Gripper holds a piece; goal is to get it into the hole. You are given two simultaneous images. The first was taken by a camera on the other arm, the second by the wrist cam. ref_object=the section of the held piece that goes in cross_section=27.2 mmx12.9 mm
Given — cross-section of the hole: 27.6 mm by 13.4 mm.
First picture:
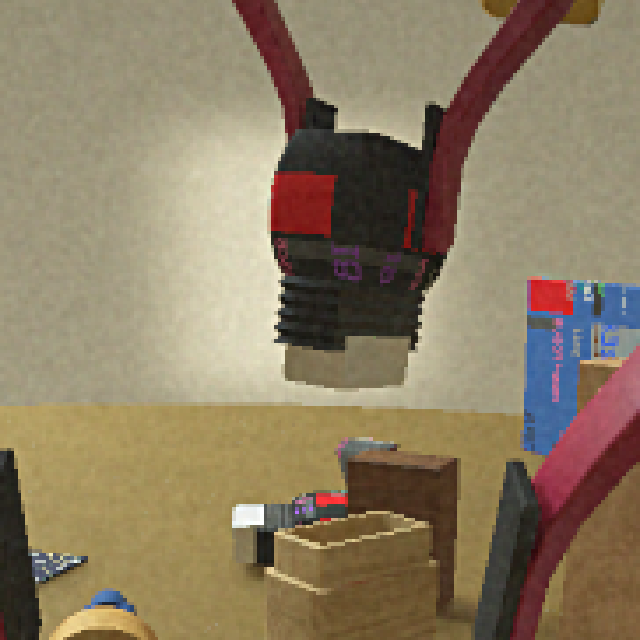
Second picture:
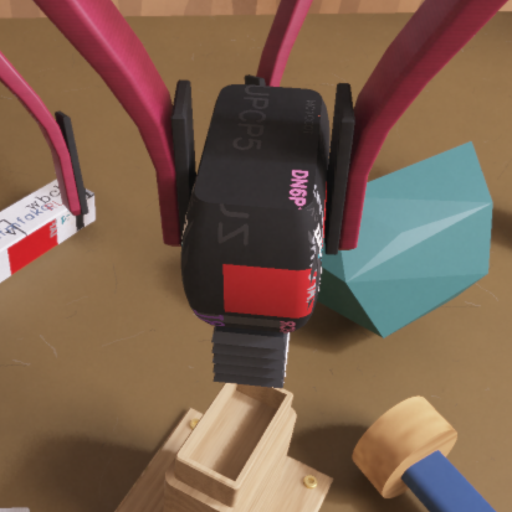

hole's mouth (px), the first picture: [354, 527]
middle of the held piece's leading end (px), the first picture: [345, 383]
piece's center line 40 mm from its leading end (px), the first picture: [368, 187]
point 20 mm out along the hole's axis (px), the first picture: [355, 433]
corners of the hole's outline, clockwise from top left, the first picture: [281, 531], [381, 511], [423, 524], [322, 545]
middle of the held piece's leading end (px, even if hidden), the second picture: [258, 331]
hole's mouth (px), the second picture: [237, 423]
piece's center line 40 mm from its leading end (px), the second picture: [261, 183]
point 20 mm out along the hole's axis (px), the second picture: [246, 369]
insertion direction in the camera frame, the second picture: [-0.10, 0.73, 0.67]
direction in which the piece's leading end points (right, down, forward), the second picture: [0.00, 0.69, 0.72]
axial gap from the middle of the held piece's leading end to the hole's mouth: 31 mm
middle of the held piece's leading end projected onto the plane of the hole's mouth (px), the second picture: [243, 418]
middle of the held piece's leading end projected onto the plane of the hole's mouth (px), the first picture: [344, 528]
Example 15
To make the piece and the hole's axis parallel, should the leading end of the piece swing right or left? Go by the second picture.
left
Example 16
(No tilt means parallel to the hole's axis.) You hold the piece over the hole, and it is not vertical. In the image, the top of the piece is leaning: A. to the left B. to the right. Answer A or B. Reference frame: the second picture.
A
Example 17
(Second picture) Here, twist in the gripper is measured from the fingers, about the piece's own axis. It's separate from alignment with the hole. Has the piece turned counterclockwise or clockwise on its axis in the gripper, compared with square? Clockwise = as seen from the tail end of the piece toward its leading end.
clockwise
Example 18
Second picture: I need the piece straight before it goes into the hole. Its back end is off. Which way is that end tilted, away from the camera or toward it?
Toward the camera.
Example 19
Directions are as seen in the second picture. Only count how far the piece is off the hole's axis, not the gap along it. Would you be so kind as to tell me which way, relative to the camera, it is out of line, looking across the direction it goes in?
Away from the camera
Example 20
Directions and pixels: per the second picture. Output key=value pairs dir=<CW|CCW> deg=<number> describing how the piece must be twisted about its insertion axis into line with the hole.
dir=CW deg=20.2
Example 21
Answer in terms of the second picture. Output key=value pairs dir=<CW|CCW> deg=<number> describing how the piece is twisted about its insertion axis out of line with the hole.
dir=CCW deg=20.2
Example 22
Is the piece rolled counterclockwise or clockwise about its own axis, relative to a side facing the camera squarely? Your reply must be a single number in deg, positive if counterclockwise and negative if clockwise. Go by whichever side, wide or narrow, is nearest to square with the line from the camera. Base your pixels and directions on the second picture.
-5.2
